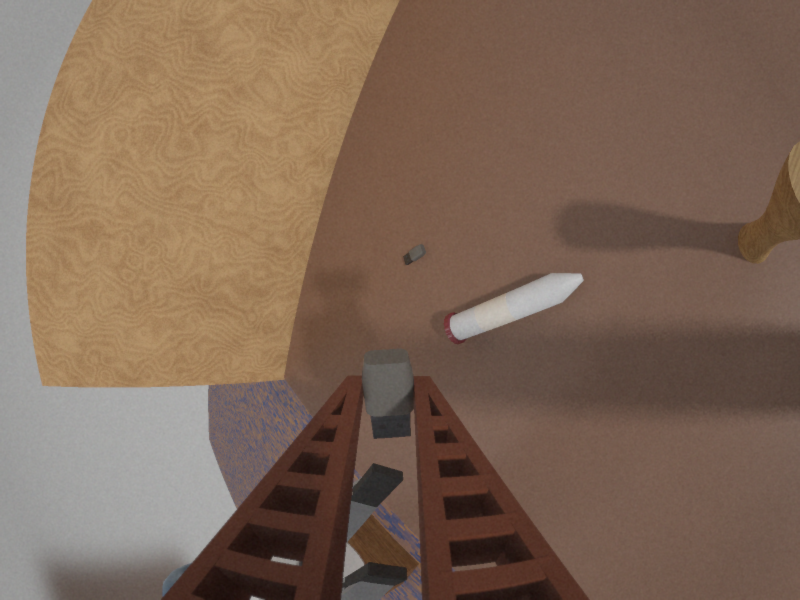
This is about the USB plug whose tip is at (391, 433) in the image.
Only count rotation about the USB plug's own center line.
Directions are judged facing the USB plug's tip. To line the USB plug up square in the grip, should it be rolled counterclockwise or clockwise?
Counterclockwise
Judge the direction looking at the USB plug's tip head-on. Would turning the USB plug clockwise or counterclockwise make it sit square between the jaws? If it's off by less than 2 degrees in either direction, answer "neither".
Counterclockwise
